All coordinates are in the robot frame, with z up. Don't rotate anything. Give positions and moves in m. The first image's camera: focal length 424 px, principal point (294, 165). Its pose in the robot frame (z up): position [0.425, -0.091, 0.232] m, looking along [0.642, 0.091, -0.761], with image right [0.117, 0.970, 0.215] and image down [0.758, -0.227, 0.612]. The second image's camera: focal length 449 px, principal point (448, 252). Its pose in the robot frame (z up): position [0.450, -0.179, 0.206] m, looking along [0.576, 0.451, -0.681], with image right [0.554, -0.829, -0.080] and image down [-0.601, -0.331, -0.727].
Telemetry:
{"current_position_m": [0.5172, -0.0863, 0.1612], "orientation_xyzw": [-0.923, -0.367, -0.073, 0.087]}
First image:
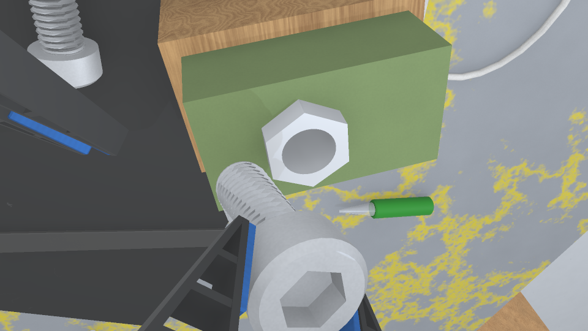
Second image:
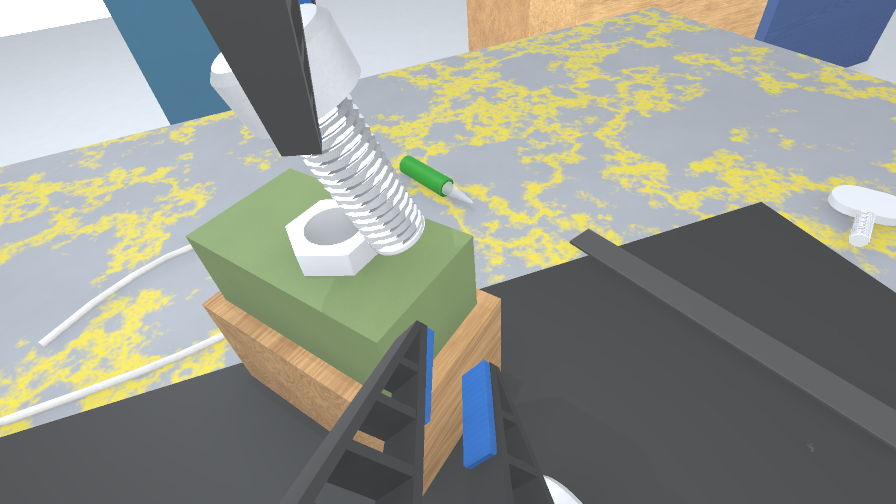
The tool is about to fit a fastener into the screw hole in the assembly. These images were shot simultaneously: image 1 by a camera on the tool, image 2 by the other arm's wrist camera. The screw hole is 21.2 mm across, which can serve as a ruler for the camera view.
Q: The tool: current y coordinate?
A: -0.0863

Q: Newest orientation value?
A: [-0.923, -0.367, -0.073, 0.087]

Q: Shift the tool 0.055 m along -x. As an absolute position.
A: [0.4622, -0.0863, 0.1612]

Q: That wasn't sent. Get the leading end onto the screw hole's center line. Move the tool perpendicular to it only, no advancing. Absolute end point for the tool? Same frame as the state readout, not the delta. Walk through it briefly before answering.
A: Now at [0.5172, -0.0863, 0.1612]
Move by [-0.0039, 0.0277, 0.0000]
x: 0.5172 - 0.0039 = 0.5133
y: -0.0863 + 0.0277 = -0.0586
z: 0.1612 + 0.0000 = 0.1612
So: [0.5133, -0.0586, 0.1612]
